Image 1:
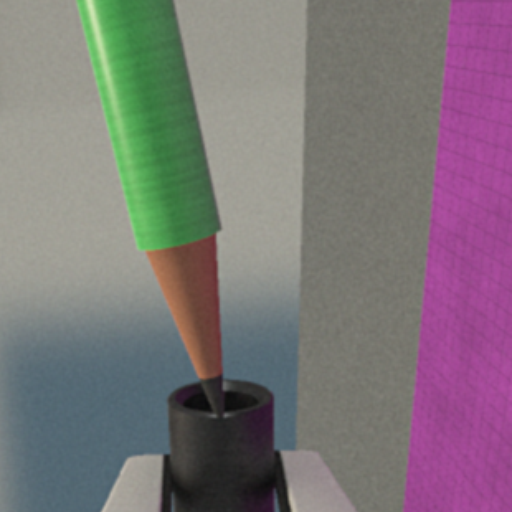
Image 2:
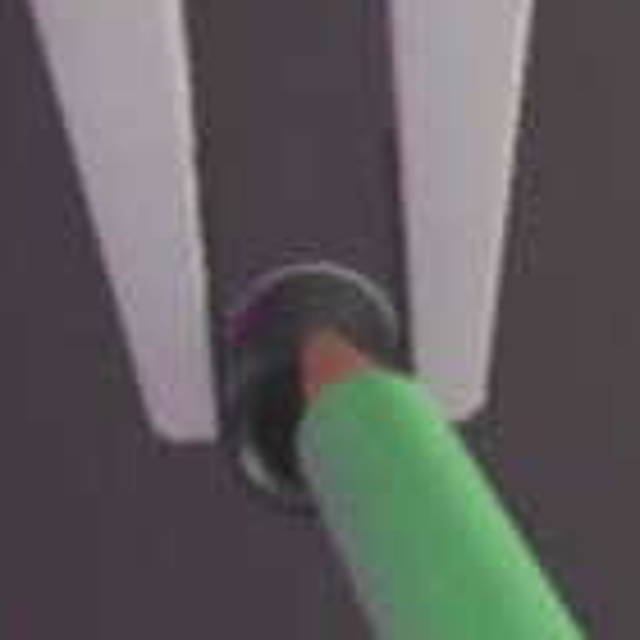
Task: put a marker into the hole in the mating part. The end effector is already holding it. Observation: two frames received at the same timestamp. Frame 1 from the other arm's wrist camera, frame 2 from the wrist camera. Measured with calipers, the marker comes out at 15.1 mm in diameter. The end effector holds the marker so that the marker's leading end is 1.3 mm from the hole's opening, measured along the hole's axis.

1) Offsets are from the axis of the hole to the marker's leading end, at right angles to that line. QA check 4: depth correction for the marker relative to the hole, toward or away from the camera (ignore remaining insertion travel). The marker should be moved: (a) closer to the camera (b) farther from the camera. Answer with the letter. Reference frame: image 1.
b
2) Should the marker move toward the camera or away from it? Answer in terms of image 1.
away
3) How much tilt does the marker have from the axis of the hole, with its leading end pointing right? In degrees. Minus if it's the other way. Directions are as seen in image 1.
10
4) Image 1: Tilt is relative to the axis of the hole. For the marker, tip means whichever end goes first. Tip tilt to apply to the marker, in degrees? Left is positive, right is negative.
+10°
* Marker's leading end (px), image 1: (220,416)
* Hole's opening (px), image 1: (220,395)
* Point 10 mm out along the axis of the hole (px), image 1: (218,349)
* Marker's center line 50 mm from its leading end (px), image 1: (158,146)
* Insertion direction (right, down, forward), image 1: [0.07, 0.95, 0.32]
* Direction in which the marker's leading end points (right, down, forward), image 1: [0.24, 0.92, 0.30]
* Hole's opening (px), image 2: (315,437)
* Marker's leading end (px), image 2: (309,324)
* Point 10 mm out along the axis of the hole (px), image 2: (316,474)
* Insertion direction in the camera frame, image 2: [-0.01, -0.43, 0.90]
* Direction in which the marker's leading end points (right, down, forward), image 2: [-0.19, -0.40, 0.90]
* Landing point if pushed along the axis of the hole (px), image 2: (309,320)
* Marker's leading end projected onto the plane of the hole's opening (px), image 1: (220,422)
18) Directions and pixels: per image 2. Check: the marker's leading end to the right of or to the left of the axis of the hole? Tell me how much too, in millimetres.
Left, 0.4 mm
